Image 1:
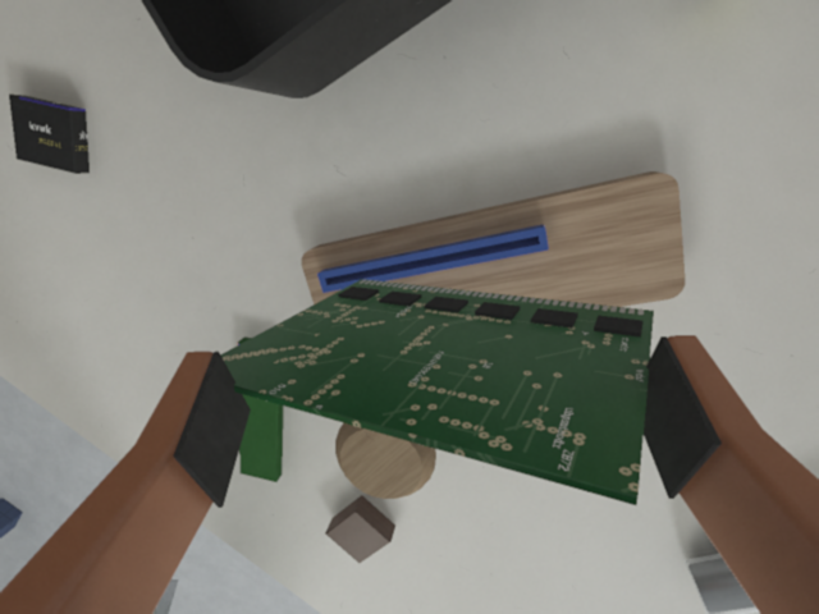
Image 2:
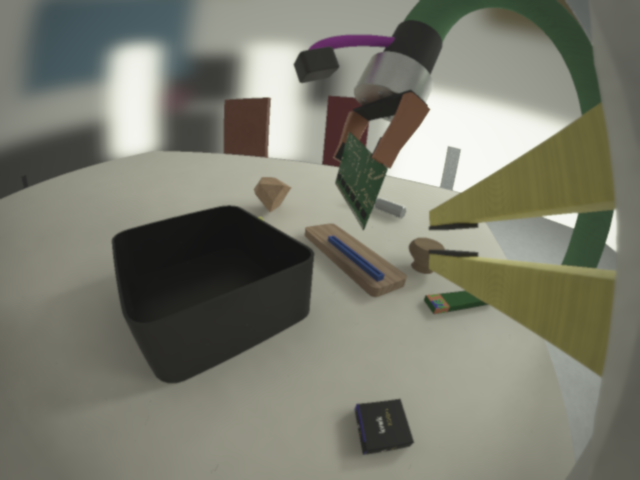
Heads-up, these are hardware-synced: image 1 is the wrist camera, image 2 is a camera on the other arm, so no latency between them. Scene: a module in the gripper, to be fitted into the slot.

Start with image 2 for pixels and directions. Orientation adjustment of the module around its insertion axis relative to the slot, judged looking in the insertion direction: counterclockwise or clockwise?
counterclockwise
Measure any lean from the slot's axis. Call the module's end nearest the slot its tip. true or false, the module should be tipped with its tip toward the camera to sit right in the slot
true
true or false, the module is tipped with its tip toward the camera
false
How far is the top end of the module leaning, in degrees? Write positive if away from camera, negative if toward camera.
-14.0°
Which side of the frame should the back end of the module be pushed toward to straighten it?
Left
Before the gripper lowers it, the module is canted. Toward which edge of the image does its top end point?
Right
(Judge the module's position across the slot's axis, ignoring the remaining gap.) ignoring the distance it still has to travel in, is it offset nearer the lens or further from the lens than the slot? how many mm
further from the lens, 21.1 mm
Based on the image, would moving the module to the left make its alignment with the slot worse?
Yes
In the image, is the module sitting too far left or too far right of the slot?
Left
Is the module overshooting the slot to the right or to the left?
left
